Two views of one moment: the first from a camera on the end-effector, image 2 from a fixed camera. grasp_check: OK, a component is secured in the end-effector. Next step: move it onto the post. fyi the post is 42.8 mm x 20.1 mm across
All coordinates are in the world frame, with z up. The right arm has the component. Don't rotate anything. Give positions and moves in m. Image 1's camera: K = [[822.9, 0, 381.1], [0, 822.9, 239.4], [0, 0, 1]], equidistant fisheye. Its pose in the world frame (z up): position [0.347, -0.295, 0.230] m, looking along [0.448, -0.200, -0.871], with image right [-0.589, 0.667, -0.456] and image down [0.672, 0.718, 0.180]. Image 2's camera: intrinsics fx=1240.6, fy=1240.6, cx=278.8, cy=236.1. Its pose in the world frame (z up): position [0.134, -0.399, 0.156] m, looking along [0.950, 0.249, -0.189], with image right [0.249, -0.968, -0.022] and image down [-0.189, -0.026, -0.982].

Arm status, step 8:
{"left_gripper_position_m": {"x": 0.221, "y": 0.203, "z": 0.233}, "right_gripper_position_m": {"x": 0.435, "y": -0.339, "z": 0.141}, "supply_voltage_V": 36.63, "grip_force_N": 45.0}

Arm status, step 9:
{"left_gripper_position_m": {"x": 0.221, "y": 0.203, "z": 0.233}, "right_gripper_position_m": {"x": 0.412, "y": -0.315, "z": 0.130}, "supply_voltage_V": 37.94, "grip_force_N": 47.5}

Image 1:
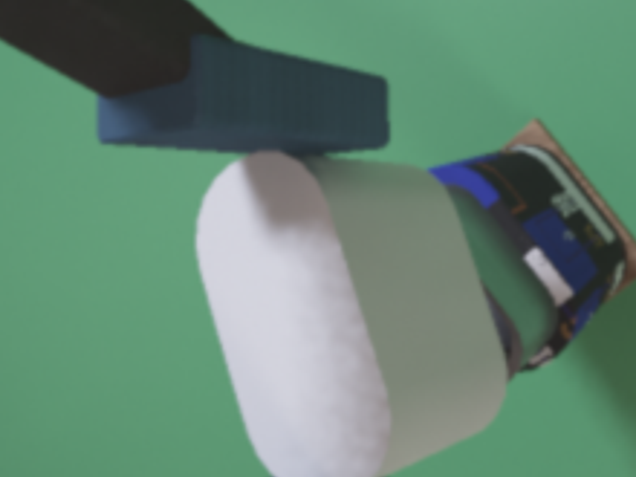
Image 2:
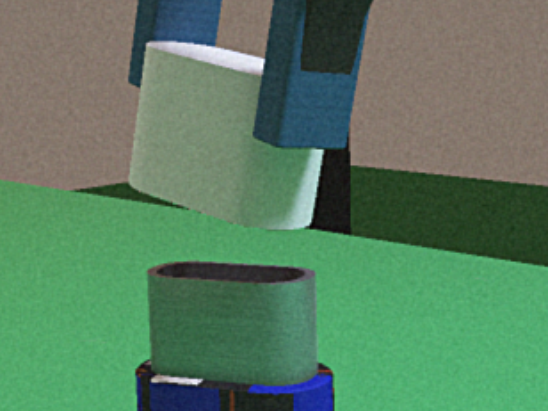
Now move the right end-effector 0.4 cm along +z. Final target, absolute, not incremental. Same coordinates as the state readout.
{"x": 0.412, "y": -0.315, "z": 0.134}
